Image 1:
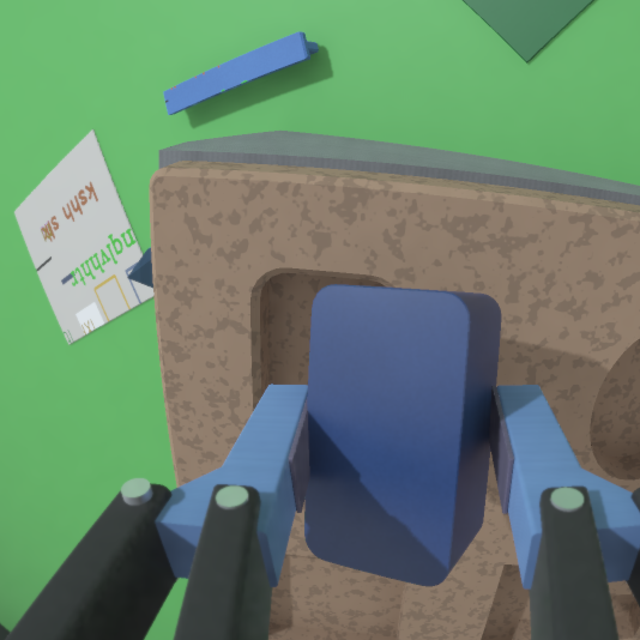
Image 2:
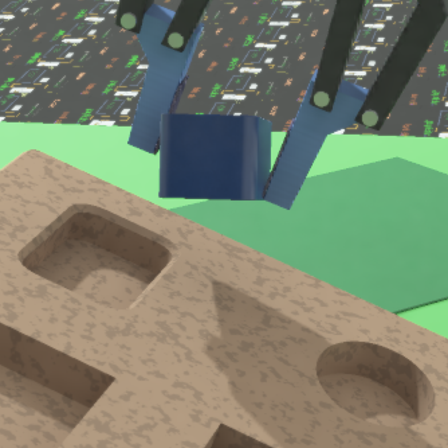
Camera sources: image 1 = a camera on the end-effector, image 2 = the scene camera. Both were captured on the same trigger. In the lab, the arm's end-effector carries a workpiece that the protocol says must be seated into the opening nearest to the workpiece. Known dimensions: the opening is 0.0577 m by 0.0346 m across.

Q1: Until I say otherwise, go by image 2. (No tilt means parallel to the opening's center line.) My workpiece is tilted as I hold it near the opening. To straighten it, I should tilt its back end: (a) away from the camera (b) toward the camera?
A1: b
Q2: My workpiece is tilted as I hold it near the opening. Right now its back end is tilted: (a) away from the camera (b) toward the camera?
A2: a
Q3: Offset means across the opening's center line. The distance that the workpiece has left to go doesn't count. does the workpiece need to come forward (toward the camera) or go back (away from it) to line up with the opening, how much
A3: forward, 6.6 mm
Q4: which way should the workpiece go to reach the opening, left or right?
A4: left
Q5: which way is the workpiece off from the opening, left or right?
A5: right
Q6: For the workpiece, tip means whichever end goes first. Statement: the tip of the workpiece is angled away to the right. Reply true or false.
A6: true
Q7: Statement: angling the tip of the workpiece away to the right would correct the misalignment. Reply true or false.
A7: false
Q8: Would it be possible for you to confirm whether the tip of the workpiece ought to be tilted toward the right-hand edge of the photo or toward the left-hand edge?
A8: It ought to be tilted toward the left-hand edge.
